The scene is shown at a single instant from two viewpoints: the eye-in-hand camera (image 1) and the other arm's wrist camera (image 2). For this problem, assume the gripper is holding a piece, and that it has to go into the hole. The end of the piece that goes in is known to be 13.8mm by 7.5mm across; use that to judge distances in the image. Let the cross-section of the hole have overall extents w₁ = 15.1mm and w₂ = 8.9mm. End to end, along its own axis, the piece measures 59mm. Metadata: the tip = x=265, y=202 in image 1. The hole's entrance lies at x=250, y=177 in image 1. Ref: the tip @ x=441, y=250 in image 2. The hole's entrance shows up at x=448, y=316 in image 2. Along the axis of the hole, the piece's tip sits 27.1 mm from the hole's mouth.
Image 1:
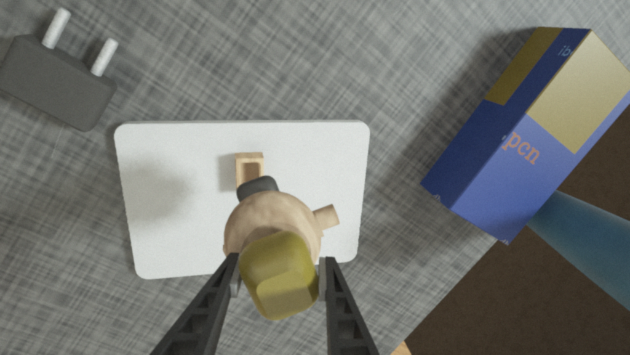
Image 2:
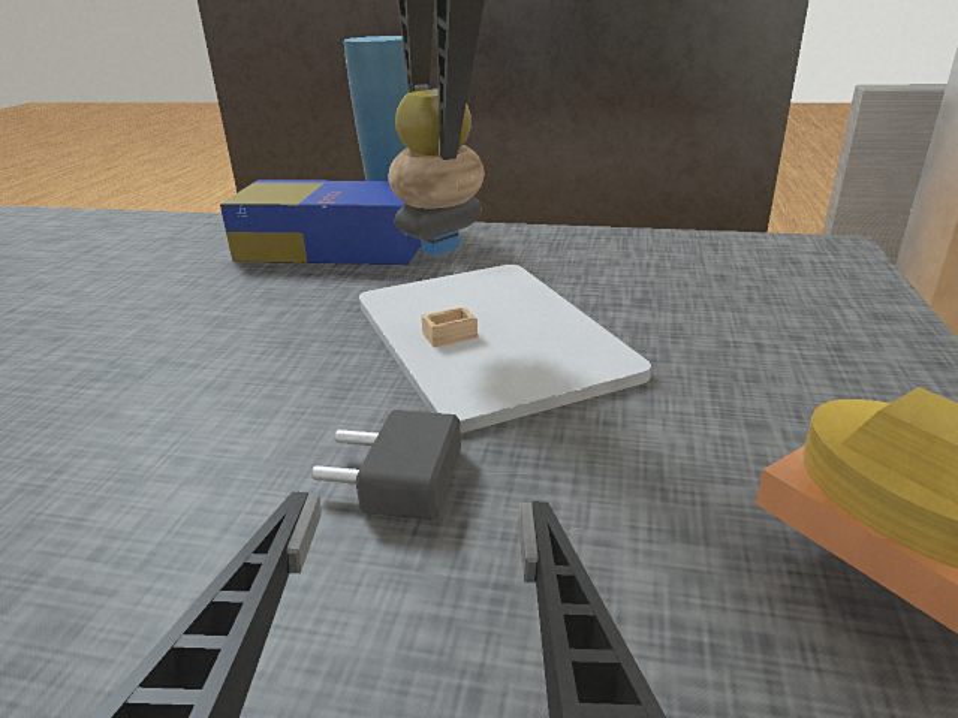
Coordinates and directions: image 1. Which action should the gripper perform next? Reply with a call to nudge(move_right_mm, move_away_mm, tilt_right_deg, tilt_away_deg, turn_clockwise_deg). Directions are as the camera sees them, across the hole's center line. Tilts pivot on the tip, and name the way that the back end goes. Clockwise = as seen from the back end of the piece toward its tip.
nudge(-4.9, -0.9, 0, 0, 20)

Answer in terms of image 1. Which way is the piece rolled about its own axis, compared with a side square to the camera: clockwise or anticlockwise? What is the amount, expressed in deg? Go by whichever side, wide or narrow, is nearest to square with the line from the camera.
anticlockwise, 9°

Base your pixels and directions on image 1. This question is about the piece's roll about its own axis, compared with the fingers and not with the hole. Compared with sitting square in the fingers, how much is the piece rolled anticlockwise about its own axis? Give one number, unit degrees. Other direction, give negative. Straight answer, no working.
20
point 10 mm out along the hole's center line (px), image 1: x=251, y=186
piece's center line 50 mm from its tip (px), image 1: x=280, y=275
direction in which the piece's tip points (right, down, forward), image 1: [-0.21, -0.39, 0.90]
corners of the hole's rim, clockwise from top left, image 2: x=428, y=315, x=461, y=308, x=469, y=316, x=435, y=324
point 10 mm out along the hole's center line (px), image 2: x=447, y=293
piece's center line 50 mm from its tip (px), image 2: x=433, y=119
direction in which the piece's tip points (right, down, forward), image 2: [0.03, 0.87, 0.49]
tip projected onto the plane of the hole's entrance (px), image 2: x=445, y=311
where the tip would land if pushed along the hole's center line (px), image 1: x=260, y=177
